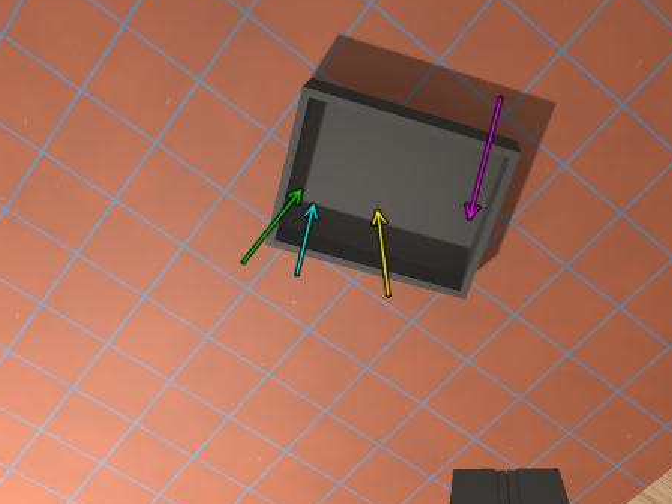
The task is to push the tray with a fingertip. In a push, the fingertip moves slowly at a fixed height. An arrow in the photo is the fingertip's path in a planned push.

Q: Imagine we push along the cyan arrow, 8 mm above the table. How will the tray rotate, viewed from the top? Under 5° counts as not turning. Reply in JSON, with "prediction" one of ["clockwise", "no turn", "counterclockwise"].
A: {"prediction": "clockwise"}

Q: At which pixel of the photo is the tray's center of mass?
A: (391, 189)

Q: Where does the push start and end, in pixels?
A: From (297, 274) to (313, 205)
